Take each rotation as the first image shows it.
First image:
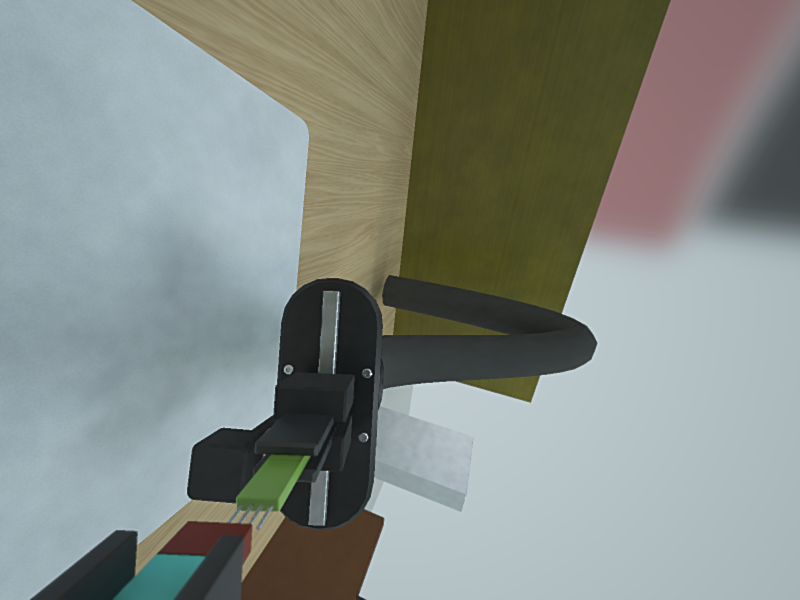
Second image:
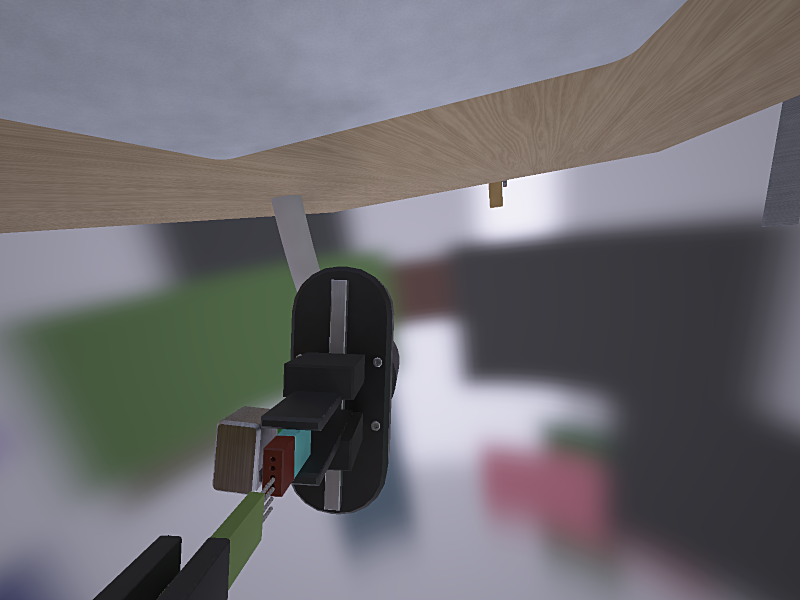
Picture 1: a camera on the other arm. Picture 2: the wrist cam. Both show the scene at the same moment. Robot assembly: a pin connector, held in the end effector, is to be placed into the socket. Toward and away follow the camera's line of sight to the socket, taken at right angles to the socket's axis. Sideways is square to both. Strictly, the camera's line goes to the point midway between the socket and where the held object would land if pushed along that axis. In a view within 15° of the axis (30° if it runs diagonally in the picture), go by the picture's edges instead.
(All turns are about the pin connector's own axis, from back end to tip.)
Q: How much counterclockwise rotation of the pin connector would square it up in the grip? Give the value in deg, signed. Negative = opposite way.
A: -3

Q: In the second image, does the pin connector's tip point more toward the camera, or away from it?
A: Away
